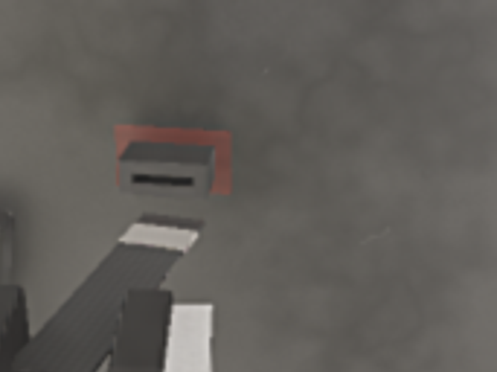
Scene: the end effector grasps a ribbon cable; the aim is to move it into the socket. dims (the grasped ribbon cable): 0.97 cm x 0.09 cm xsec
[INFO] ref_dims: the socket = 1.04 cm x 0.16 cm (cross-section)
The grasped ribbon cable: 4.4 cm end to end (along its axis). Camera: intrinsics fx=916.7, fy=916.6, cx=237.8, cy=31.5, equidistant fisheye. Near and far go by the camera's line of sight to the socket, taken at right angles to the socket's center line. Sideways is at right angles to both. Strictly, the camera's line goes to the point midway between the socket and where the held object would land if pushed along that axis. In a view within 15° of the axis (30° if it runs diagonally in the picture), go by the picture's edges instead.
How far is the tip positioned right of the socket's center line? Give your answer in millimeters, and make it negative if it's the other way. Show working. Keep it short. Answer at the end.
Tip at (174, 219), socket at (162, 180)
Gap along the axis ≈ 15.2 mm
Pushed straight in, it lands at (189, 181)
Its miss has a component of 25.6 px right
Scale that way ≈ 5.95 px/mm
Offset = 25.6 / 5.95 = 4.3 mm
Final answer: 4.3
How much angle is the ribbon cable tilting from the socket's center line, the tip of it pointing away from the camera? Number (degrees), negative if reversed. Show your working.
If it were straight, the ribbon cable would be seen about 27° from end-on
It's seen about 31° from end-on
Its rear end leans 31 - 27 = 4° farther from the camera, so its tip points closer to the camera
Final answer: -4
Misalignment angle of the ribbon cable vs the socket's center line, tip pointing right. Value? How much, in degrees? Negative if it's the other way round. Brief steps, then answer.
Tip at (174, 219)
30 mm back along its center line: (96, 315)
If it were straight, that would be at (132, 319)
The difference has a component of 35.2 px left
At about 8.11 px/mm, that's 35.2 / 8.11 = 4.3 mm
Its rear end leans asin(4.3 / 30) = 8° that way, so its tip points right
Final answer: 8
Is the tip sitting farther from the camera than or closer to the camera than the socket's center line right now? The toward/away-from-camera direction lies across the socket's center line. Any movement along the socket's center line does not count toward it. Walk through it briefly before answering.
Tip at (174, 219), socket at (162, 180)
Gap along the axis ≈ 15.2 mm
Pushed straight in, it lands at (189, 181)
Its miss has a component of 10.8 px closer to the camera
Scale that way ≈ 5.39 px/mm
Offset = 10.8 / 5.39 = 2.0 mm
Final answer: closer
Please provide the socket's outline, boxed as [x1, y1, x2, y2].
[132, 174, 192, 187]
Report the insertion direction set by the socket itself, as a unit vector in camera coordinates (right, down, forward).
[0.11, -0.23, 0.97]
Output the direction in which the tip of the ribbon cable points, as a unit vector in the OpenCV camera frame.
[0.26, -0.22, 0.94]
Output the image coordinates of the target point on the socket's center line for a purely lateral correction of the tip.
(143, 218)
